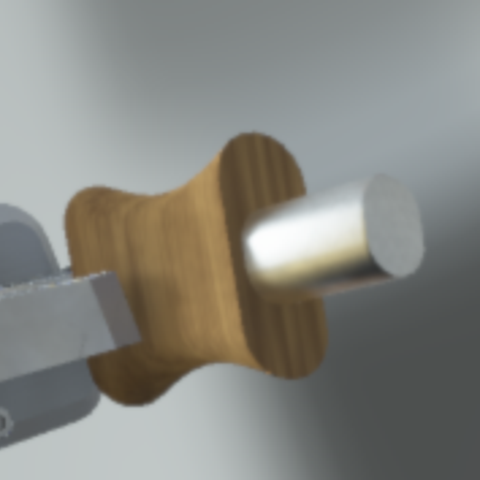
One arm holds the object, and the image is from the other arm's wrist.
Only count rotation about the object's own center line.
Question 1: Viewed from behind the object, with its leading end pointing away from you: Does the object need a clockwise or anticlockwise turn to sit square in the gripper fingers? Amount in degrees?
14° clockwise

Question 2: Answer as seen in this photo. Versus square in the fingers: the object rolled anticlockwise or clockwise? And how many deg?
14° clockwise

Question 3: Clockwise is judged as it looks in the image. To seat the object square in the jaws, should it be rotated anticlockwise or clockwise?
anticlockwise
